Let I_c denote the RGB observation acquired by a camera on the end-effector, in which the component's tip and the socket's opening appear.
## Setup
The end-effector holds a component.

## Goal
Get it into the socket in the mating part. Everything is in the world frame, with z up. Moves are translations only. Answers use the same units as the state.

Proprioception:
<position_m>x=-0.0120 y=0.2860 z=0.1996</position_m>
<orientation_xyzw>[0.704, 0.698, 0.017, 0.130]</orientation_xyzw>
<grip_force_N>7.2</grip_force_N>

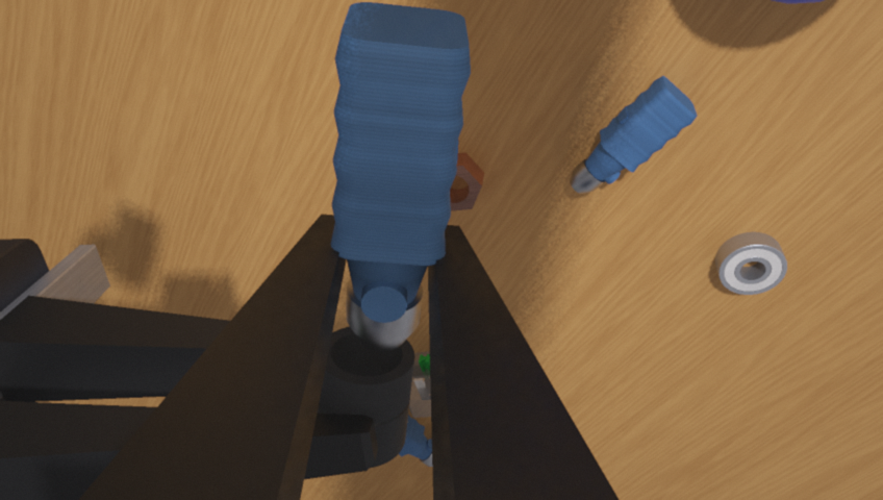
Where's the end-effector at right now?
x=-0.0120 y=0.2860 z=0.1996
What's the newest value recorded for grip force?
7.2 N
